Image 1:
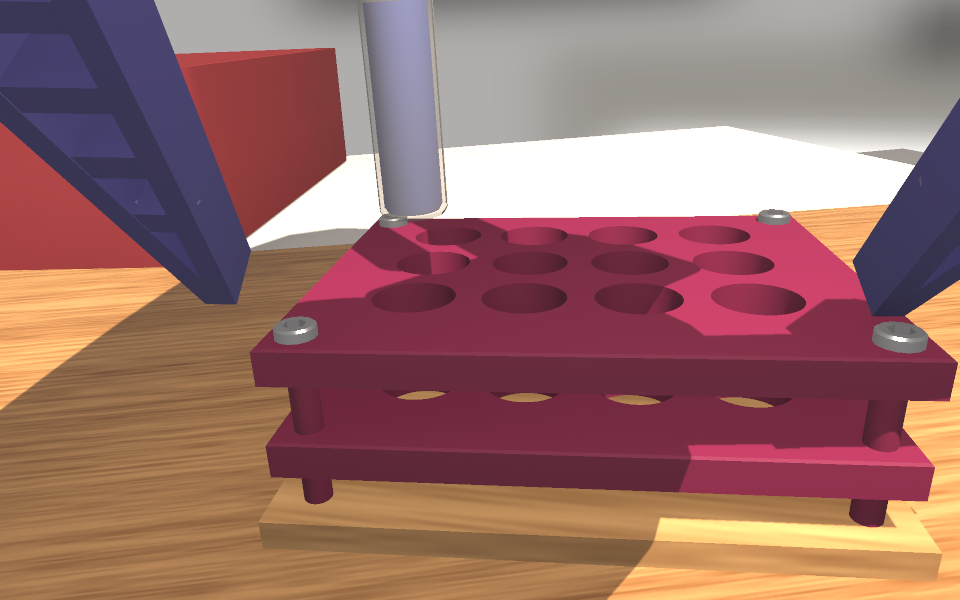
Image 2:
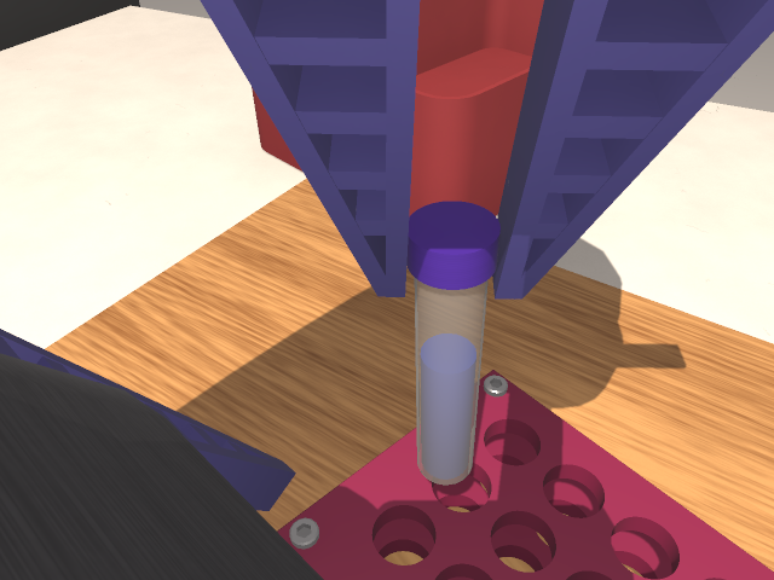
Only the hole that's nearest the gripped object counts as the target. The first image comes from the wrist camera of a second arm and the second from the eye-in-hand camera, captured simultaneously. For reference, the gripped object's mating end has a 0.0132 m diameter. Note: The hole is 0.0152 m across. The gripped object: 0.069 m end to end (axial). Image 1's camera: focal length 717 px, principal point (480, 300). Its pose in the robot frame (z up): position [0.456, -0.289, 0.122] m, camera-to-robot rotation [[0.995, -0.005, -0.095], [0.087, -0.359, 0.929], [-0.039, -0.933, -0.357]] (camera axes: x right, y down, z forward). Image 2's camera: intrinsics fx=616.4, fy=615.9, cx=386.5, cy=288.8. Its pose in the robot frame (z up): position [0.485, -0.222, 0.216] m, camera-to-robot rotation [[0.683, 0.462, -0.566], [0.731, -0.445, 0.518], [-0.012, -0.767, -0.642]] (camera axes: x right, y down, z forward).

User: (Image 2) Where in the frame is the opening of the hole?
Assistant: (461, 484)
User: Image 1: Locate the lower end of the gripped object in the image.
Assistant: (414, 212)
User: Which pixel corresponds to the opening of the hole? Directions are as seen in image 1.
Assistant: (433, 262)
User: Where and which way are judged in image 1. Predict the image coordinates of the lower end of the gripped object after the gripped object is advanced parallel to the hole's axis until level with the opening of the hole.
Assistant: (418, 269)
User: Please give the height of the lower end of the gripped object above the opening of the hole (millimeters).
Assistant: 11.7 mm
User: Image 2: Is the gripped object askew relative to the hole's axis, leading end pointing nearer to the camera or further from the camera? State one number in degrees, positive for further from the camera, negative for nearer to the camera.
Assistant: 1
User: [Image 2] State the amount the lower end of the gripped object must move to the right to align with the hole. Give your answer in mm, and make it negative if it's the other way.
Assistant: 4.6
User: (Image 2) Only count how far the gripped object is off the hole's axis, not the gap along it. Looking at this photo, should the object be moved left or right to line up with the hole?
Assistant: It should be moved right.
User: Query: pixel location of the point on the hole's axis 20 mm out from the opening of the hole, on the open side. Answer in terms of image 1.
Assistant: (427, 165)
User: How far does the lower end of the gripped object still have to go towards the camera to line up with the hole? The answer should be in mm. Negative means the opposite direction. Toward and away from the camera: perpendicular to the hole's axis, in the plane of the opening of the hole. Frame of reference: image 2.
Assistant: -2.2
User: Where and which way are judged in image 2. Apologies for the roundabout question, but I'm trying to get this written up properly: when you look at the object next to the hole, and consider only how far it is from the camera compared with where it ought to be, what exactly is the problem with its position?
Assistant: It's too close to the camera
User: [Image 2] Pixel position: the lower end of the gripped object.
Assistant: (444, 462)
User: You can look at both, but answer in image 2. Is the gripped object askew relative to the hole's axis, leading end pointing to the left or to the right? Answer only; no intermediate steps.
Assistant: right
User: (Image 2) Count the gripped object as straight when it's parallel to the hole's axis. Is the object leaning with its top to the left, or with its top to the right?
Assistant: Top to the left
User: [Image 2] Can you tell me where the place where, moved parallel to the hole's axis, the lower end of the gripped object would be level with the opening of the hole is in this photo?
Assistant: (442, 490)
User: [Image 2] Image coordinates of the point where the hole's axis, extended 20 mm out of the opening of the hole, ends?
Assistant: (467, 436)
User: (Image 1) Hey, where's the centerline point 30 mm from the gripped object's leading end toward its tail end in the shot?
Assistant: (399, 49)
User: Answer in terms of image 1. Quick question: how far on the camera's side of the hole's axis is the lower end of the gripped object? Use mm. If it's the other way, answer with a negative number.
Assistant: 4.1
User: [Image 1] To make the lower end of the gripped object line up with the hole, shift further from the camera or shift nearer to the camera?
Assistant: further
